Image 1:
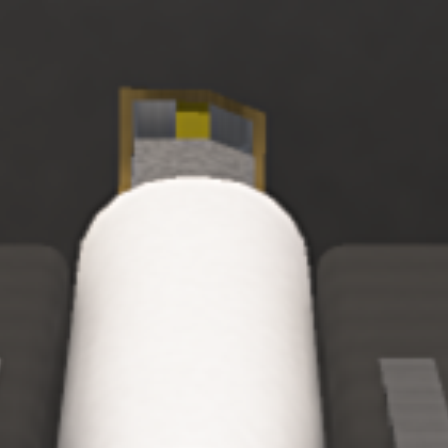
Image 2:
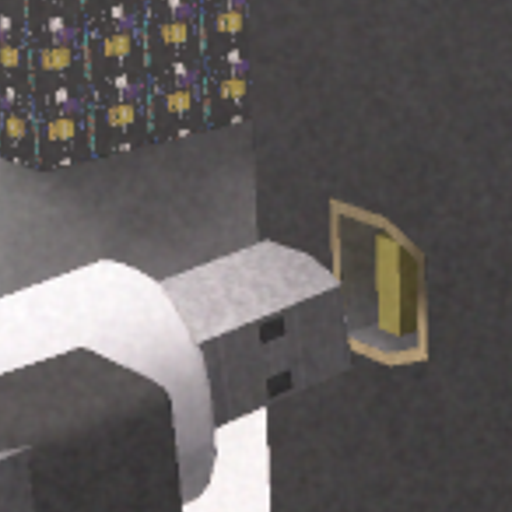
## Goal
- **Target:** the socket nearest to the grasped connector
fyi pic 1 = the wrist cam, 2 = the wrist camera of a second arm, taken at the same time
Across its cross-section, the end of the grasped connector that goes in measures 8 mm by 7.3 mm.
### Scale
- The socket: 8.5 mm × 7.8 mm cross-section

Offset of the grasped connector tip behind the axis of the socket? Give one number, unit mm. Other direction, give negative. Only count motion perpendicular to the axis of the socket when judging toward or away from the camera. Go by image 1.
0
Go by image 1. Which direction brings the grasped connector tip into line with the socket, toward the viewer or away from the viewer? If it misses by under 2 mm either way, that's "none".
none
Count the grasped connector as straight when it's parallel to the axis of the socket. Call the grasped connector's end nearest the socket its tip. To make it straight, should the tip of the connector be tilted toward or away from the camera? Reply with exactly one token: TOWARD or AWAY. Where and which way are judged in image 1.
AWAY
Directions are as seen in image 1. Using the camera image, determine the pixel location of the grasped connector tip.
(194, 196)
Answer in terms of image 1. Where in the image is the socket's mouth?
(192, 164)
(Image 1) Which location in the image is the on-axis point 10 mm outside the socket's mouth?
(191, 224)
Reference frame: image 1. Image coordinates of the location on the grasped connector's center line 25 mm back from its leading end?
(191, 420)
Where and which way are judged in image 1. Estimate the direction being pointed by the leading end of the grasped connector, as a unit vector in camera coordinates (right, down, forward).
[-0.01, -0.24, 0.97]
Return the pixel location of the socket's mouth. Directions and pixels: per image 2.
(378, 288)
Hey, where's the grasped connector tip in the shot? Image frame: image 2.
(313, 310)
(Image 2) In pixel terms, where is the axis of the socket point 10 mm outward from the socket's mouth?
(252, 328)
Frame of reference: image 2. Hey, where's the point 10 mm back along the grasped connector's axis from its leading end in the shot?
(181, 366)
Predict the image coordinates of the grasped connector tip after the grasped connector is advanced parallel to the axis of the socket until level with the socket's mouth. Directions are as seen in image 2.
(380, 289)
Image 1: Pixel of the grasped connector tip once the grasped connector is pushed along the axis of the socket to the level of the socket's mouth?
(194, 165)
